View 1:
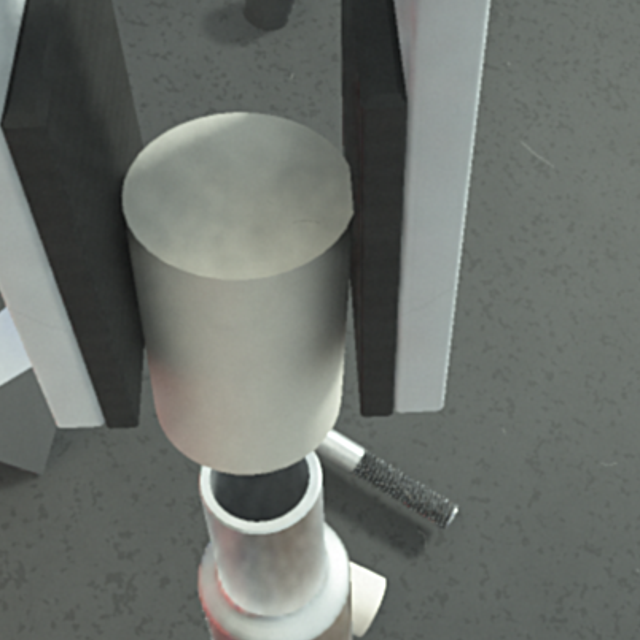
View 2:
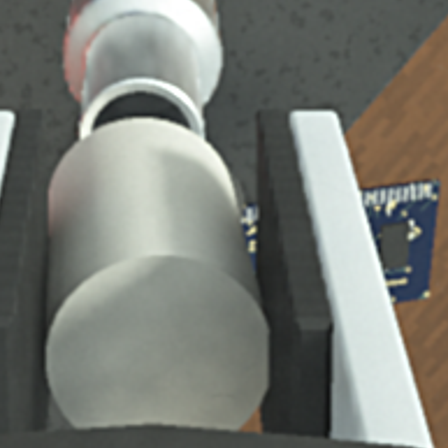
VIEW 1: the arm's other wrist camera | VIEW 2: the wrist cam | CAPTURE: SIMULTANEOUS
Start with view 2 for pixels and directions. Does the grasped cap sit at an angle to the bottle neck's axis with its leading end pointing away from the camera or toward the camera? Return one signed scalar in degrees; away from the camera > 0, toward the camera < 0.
0

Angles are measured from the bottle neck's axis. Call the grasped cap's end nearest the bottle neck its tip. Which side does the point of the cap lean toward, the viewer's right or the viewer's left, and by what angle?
The viewer's left, 3°

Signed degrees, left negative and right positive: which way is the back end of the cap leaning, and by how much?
+3°

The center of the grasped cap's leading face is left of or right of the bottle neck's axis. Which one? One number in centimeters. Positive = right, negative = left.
0.0

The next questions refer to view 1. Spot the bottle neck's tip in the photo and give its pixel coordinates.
[259, 476]

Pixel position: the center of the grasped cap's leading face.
[248, 394]

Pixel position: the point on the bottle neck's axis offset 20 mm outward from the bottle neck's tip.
[241, 354]

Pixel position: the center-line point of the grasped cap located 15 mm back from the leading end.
[243, 283]

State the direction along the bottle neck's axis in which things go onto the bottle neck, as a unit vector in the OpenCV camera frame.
[0.06, 0.64, 0.77]

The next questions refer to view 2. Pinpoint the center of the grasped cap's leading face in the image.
[140, 204]

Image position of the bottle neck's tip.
[140, 139]

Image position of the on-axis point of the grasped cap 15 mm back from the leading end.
[150, 289]

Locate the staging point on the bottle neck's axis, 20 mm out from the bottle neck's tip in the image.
[139, 235]

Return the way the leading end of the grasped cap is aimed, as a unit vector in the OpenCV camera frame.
[-0.01, -0.23, 0.97]

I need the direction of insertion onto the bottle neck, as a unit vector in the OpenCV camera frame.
[0.05, -0.23, 0.97]

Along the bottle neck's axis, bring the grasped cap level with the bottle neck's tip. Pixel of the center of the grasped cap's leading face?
[141, 139]

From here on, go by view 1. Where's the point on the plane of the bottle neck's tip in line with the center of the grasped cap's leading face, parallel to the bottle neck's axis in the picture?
[260, 476]
